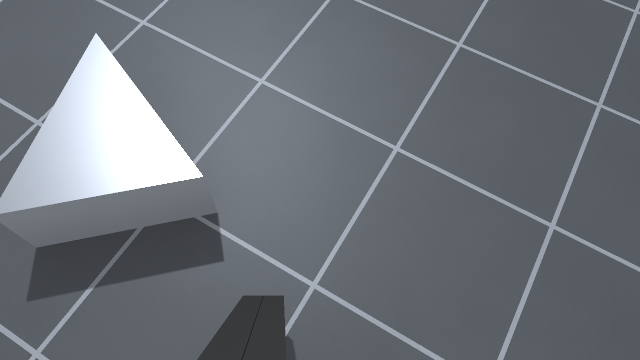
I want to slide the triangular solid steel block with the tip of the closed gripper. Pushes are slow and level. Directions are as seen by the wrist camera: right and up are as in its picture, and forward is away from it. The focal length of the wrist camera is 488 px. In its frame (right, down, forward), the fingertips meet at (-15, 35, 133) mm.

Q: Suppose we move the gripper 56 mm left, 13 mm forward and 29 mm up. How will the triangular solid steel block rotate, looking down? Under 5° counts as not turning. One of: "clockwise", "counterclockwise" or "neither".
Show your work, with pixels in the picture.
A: The push goes from (264, 308) to (82, 200).
In the picture, it goes mostly left.
The center of mass is at (113, 156). Projected to the push's height, it's at (116, 160).
The push's line passes below the center of mass.
Pushing left, below the center of mass, turns it clockwise.
Answer: clockwise
